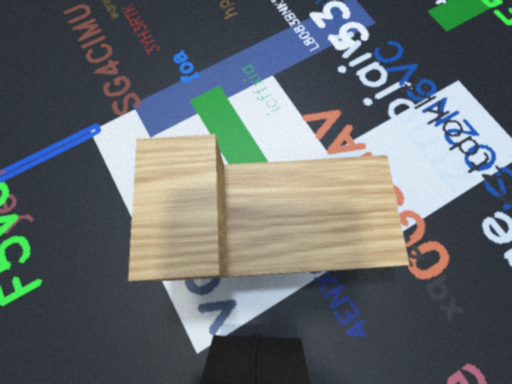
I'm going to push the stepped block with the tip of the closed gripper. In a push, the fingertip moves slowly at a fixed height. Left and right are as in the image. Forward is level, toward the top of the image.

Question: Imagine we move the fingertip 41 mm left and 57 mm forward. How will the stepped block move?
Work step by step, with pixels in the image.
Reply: The push goes from (256, 347) to (154, 190).
In the image, it goes mostly up.
The center of mass is at (252, 216).
The push's line passes left of the center of mass.
Pushing up, left of the center of mass, turns it clockwise.
Answer: It slides, and turns clockwise by about 40° (seen from above).

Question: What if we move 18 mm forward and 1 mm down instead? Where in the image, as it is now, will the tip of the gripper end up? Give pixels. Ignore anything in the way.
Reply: (257, 293)

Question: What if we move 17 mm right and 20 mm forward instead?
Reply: (303, 286)

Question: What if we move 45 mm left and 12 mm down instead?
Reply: (141, 340)
